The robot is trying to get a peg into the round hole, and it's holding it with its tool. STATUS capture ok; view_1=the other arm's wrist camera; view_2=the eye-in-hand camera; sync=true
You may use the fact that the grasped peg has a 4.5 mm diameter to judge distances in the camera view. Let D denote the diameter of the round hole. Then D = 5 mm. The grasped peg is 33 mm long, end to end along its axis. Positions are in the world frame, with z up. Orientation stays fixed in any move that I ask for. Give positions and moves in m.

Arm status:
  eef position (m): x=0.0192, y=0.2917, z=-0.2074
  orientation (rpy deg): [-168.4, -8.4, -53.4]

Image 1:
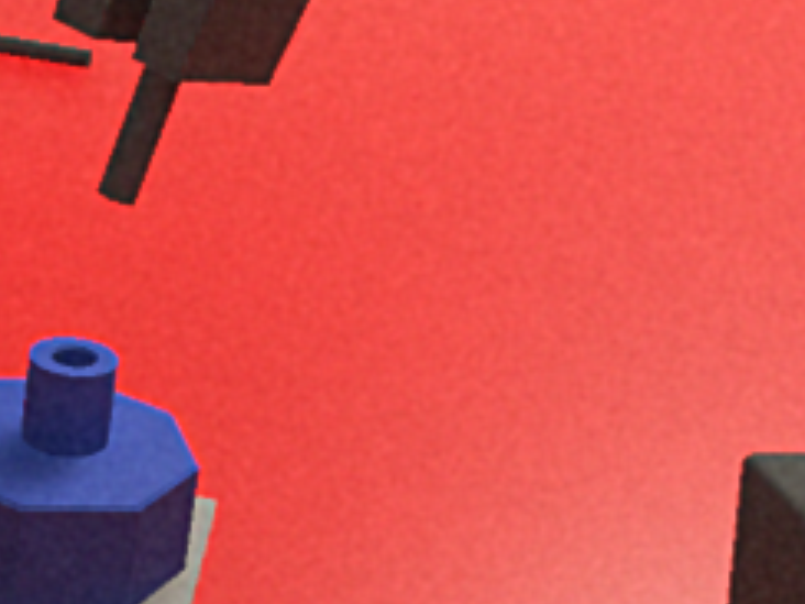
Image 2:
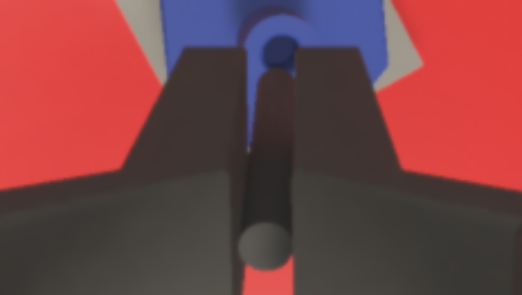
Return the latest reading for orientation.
[-168.4, -8.4, -53.4]
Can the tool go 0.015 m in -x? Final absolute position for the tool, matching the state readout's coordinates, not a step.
x=0.0042, y=0.2917, z=-0.2074
